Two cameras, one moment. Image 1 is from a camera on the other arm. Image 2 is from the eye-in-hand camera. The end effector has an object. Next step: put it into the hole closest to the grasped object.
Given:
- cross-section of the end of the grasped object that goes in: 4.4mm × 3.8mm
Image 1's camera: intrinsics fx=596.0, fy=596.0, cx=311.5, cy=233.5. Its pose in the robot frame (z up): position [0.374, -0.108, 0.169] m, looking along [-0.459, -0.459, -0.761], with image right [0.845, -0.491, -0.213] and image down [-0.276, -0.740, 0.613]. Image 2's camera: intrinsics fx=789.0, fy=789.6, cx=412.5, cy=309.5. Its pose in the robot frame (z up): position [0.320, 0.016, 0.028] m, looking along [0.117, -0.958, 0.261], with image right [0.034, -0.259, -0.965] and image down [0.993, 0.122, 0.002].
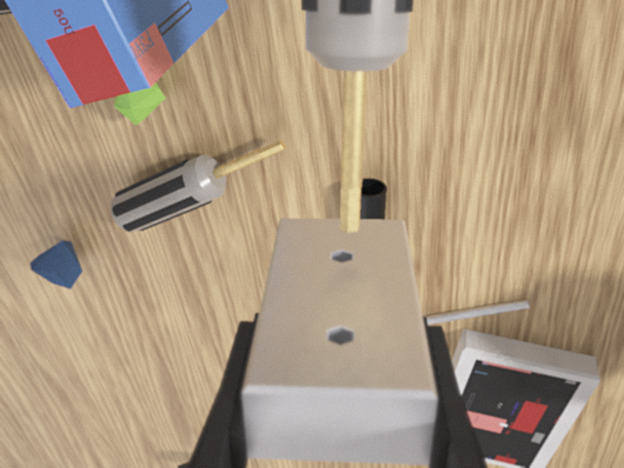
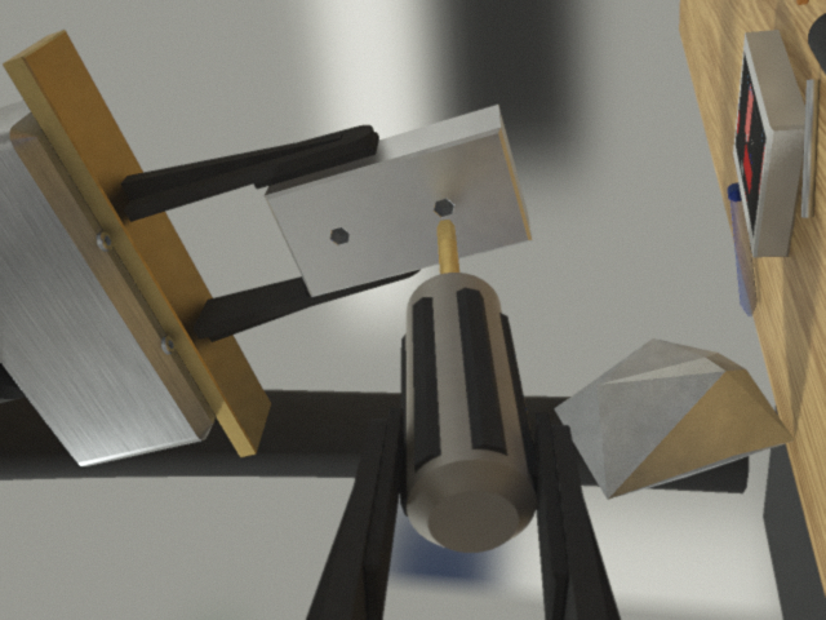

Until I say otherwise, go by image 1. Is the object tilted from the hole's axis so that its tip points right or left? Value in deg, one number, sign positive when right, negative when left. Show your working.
Tip at [349, 229]
30 mm back along its center line: [354, 87]
If it were straight, that would be at [352, 90]
The difference has a component of 1.7 px right
At about 5.26 px/mm, that's 1.7 / 5.26 = 0.3 mm
Its rear end leans asin(0.3 / 30) = 1° that way, so its tip points left
Answer: -1
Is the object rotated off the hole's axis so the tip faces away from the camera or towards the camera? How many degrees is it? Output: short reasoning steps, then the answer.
If it were straight, the object would be seen about 61° from end-on
It's seen about 65° from end-on
Its rear end leans 65 - 61 = 4° away from the camera, so its tip points towards the camera
Answer: 4 deg towards
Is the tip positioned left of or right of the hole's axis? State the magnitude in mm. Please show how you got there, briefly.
Tip at [349, 229], hole at [341, 256]
Gap along the axis ≈ 6.6 mm
Pushed straight in, it lands at [348, 255]
Its miss has a component of 7.0 px right
Scale that way ≈ 4.57 px/mm
Offset = 7.0 / 4.57 = 1.5 mm
Answer: 1.5 mm right
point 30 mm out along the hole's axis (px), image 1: [344, 124]
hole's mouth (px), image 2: [444, 208]
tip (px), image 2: [445, 226]
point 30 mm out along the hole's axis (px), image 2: [441, 271]
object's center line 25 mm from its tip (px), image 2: [450, 281]
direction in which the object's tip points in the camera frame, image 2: [-0.01, -0.55, 0.83]
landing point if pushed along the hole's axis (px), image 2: [446, 213]
